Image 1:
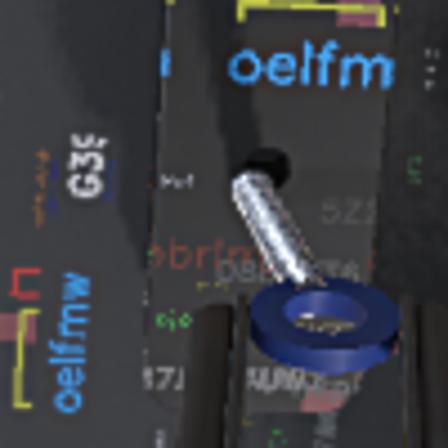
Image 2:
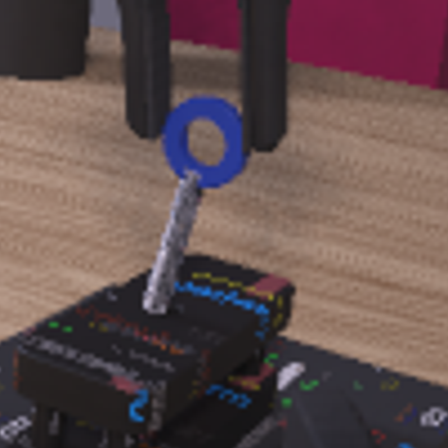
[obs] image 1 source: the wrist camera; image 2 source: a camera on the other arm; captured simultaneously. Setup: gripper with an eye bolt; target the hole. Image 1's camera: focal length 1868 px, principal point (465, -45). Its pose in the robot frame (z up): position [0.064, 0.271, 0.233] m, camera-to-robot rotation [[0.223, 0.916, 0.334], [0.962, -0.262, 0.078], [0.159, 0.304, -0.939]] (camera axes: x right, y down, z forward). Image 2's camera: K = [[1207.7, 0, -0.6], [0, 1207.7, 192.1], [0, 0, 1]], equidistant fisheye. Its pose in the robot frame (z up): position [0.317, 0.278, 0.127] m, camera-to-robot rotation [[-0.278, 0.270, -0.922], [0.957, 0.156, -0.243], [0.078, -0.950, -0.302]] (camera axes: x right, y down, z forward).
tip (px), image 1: (251, 187)
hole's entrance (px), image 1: (267, 169)
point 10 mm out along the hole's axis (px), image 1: (273, 211)
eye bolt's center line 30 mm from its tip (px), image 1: (329, 333)
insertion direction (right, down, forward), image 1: [-0.16, -0.30, 0.94]
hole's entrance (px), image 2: (168, 309)
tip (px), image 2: (153, 307)
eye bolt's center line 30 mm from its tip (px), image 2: (209, 131)
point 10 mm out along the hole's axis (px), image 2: (176, 249)
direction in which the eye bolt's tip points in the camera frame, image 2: [-0.22, 0.89, 0.40]
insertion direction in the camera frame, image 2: [-0.08, 0.95, 0.30]
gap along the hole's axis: 0.5 mm
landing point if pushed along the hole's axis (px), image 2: (153, 310)
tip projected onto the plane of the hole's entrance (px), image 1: (251, 185)
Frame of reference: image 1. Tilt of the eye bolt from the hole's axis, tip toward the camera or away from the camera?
toward
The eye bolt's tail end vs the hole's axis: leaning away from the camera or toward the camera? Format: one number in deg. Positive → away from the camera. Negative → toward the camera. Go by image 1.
+2.7
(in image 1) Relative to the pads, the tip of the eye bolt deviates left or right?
left
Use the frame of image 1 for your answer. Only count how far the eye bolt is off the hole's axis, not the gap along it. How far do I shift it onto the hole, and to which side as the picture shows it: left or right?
1.9 mm to the right
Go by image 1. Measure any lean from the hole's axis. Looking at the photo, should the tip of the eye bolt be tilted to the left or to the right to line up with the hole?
To the right.
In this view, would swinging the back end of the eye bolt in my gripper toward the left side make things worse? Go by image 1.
No
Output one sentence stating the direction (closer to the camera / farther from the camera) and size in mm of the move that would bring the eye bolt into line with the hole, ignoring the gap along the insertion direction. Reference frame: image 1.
Move it 1.6 mm closer to the camera.
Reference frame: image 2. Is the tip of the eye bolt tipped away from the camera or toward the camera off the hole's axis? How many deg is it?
away, 5.1 deg
